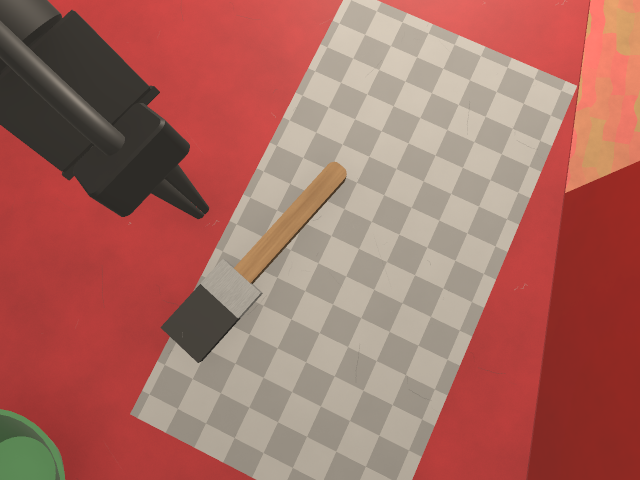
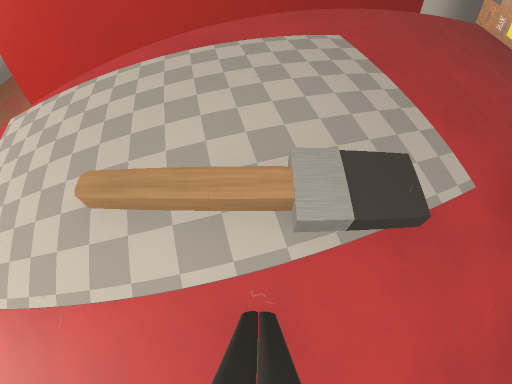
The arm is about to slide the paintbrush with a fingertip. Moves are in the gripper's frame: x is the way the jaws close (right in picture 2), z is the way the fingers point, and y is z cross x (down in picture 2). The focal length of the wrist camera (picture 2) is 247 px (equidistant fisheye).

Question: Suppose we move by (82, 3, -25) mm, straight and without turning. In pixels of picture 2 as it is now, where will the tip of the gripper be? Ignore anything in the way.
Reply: (456, 340)

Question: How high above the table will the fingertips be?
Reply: 20 mm

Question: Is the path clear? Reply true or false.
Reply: true
